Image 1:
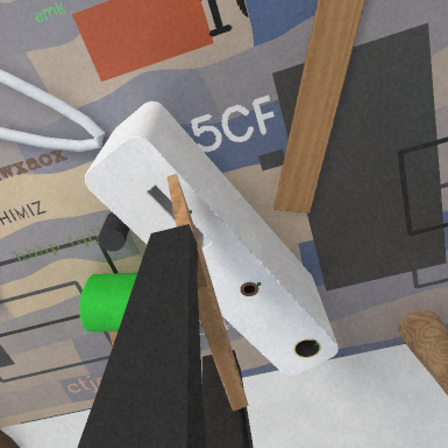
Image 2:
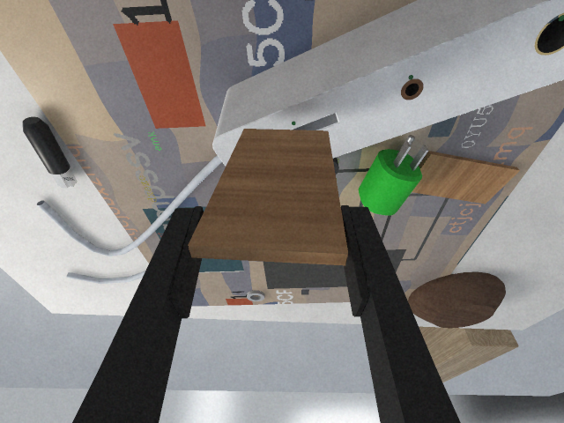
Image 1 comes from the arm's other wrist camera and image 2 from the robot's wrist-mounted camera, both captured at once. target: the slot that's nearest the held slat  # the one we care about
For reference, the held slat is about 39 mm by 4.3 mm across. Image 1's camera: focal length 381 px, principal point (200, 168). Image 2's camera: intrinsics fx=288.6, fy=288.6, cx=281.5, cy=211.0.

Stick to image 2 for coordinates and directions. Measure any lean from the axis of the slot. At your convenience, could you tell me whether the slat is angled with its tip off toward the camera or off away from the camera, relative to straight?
Away
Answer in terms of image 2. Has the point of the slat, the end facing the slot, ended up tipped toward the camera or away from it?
Away from it
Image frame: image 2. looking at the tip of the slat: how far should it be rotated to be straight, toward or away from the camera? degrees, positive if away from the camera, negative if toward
-11.0°
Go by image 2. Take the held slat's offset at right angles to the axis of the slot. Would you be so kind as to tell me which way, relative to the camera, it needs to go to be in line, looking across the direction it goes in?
Away from the camera
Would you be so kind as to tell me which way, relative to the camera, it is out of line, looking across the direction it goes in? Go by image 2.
Toward the camera
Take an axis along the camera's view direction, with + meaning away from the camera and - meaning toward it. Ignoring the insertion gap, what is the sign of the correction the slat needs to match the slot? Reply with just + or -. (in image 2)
+
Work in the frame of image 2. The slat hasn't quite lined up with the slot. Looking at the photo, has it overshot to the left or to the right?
It has overshot to the left.
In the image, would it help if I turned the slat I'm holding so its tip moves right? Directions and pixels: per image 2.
No
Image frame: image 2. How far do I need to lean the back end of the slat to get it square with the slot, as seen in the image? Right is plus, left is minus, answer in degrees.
3.5°
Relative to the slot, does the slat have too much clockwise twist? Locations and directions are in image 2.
Yes.
